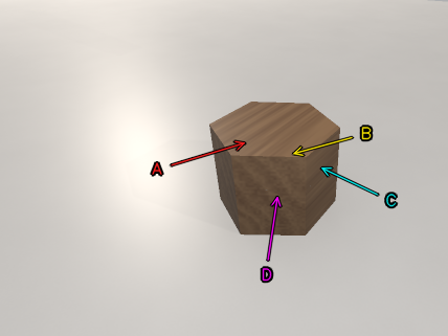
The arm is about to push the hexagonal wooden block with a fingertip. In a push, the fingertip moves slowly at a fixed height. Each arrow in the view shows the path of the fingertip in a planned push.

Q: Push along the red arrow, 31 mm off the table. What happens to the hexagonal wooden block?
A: It slides, and turns clockwise by about 25° (seen from above).
